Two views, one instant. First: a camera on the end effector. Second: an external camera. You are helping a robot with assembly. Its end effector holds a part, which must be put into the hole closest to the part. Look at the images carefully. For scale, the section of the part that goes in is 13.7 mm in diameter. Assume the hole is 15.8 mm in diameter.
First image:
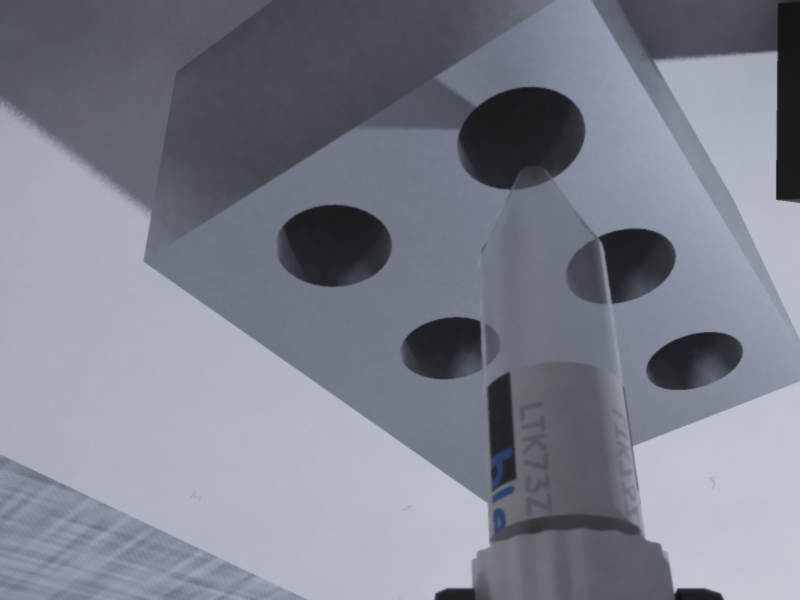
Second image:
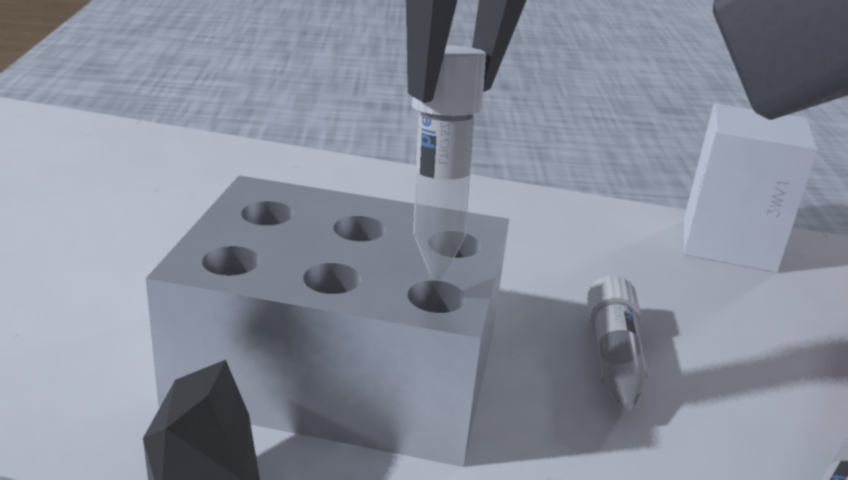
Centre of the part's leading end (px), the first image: [532, 175]
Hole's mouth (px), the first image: [521, 141]
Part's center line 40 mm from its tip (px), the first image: [562, 500]
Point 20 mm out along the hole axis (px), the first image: [550, 258]
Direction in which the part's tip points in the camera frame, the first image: [0.02, -0.83, 0.56]
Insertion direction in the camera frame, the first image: [-0.07, -0.75, 0.66]
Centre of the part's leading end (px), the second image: [437, 276]
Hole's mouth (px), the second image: [436, 296]
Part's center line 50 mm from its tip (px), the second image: [448, 90]
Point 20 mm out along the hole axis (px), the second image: [443, 231]
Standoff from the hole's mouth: 6.3 mm
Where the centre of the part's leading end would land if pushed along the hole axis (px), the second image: [435, 296]
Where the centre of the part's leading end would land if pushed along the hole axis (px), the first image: [524, 141]
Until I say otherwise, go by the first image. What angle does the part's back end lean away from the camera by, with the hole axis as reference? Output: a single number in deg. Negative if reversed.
6
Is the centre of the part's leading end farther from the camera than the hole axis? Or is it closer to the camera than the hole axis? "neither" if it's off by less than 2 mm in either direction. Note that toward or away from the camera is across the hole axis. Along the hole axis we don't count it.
neither
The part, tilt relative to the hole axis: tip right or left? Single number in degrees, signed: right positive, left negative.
7
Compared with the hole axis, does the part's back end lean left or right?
Left
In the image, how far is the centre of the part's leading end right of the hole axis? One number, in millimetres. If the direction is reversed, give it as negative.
0.3
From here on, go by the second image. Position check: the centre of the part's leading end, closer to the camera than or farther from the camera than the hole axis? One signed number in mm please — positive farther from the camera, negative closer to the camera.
-0.2
